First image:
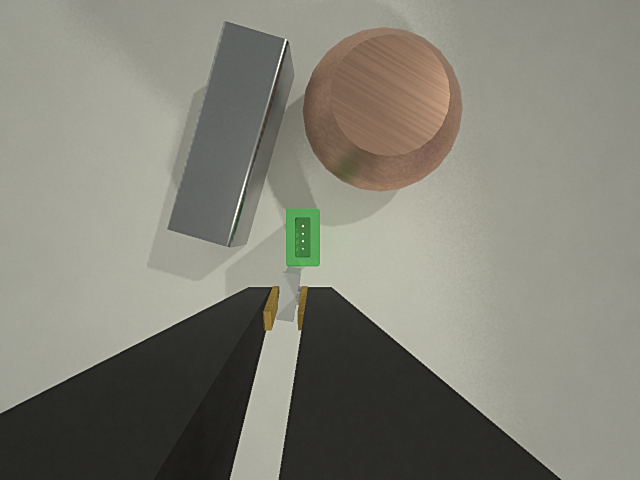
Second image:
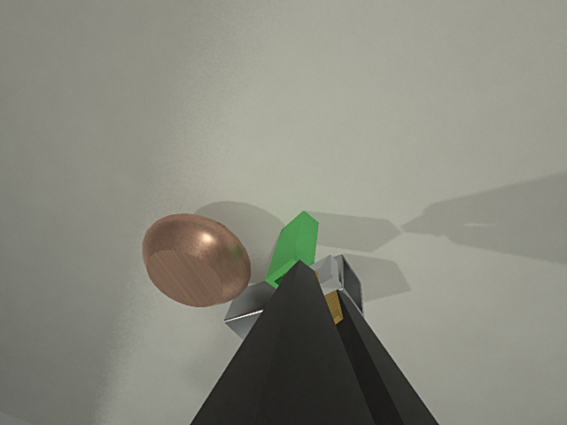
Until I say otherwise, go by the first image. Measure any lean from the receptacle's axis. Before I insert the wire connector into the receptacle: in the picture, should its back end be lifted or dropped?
Lifted
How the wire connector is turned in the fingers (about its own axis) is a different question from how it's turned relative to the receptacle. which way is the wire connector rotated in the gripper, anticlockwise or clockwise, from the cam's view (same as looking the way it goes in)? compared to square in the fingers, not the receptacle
clockwise
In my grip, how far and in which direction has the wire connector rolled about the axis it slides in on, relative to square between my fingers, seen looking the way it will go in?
8° clockwise
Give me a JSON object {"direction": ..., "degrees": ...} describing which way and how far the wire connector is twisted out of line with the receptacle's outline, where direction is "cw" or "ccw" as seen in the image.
{"direction": "cw", "degrees": 8}
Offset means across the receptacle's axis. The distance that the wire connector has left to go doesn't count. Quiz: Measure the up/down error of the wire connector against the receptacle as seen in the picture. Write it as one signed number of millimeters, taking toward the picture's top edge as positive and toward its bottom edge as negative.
-19.0 mm
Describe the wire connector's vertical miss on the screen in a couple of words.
Too far down
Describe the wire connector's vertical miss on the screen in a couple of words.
Too far down
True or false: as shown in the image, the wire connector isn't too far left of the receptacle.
False
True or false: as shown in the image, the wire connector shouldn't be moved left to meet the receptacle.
True
